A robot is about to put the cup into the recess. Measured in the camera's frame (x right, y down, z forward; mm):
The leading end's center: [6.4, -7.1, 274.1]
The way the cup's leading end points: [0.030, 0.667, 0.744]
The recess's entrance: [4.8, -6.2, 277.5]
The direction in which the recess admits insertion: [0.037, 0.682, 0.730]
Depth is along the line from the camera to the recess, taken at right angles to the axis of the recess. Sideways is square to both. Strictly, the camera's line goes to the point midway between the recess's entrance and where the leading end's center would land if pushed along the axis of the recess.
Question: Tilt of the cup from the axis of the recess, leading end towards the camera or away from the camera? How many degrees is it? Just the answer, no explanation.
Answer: 1.2 degrees away

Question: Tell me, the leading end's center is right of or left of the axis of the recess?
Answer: right

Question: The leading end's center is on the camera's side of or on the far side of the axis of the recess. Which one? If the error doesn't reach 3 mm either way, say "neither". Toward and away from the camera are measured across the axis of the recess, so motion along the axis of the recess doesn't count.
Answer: neither
